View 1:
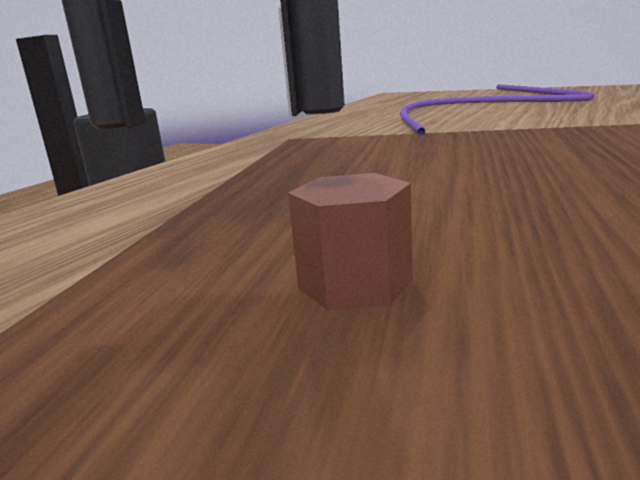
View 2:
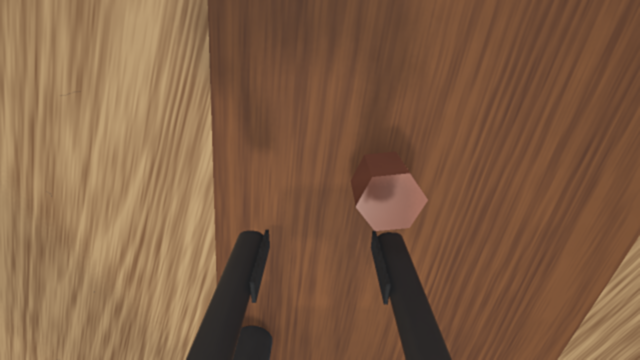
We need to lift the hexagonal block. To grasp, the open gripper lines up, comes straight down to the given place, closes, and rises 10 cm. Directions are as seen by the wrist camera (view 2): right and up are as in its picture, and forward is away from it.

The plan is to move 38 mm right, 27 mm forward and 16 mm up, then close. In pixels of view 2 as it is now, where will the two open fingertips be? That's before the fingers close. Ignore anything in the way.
[345, 199] and [431, 200]

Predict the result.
It's held firmly, and lifts cleanly.

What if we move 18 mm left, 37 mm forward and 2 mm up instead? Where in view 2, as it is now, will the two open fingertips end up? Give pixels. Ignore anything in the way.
[248, 222] and [329, 222]

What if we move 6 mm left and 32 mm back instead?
[239, 254] and [369, 255]
